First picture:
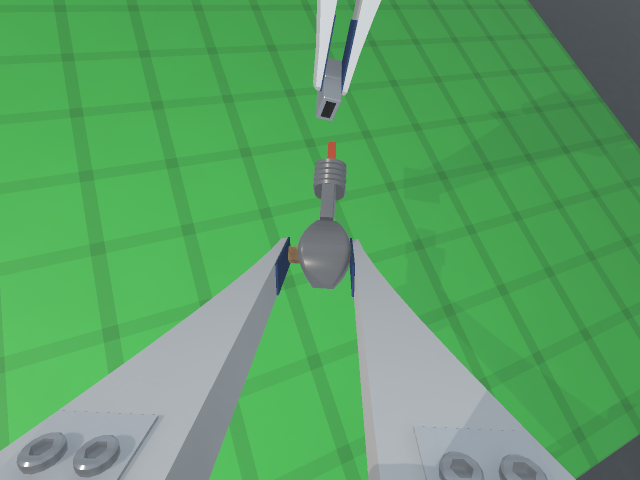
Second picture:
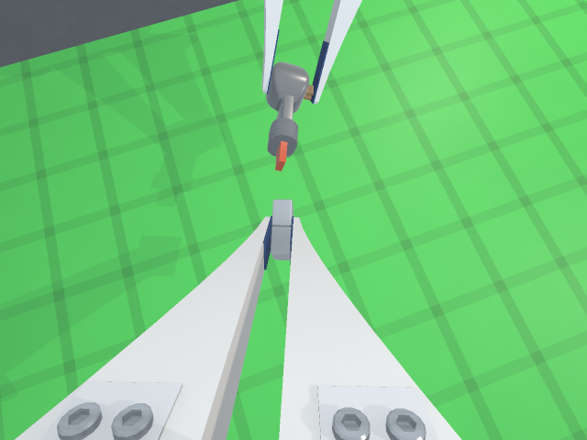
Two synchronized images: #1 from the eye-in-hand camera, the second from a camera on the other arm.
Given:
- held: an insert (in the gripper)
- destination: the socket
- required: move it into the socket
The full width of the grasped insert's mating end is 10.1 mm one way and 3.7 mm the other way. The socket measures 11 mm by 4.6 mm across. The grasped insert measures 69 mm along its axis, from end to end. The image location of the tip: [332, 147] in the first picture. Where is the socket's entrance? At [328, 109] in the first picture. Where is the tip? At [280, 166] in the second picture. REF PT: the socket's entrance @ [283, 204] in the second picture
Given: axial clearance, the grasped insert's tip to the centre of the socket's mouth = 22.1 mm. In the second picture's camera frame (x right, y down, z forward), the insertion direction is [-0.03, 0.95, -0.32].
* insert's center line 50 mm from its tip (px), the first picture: [325, 244]
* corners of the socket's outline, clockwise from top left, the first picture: [326, 101], [335, 103], [329, 117], [321, 116]
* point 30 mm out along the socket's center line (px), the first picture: [326, 159]
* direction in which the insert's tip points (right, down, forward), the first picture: [0.07, -0.95, 0.29]
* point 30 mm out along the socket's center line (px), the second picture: [286, 153]
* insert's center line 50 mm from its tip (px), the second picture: [286, 94]
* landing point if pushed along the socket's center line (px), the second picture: [278, 204]
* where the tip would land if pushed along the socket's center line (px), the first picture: [333, 111]

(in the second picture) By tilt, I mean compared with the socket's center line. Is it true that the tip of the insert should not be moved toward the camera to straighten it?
Yes

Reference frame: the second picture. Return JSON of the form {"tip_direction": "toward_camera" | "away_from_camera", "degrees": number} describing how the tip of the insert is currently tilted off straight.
{"tip_direction": "toward_camera", "degrees": 3.7}

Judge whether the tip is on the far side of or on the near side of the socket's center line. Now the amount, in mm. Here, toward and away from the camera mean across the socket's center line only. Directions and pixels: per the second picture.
far side, 0.3 mm

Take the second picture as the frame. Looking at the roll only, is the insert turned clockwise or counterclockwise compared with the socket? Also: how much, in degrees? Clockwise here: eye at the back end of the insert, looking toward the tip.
counterclockwise, 17.5°

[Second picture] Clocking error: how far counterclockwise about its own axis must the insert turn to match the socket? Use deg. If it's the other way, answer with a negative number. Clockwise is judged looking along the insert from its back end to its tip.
-17.5

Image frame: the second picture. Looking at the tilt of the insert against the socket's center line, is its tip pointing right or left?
left

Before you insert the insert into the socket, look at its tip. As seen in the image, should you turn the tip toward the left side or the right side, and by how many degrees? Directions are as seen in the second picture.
The right side, 1.6 degrees

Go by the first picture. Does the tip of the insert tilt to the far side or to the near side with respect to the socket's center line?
near side

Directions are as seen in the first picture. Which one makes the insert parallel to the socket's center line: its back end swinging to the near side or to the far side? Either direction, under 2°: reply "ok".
near side

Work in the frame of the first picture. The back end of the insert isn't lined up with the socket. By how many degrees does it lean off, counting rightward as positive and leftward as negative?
-2.2°

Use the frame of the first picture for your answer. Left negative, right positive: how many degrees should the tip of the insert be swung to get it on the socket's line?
-2.2°

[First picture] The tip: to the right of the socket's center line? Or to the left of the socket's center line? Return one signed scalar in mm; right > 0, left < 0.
2.6

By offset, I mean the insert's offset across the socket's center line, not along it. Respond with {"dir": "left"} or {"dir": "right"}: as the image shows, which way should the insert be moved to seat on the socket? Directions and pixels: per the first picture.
{"dir": "left"}
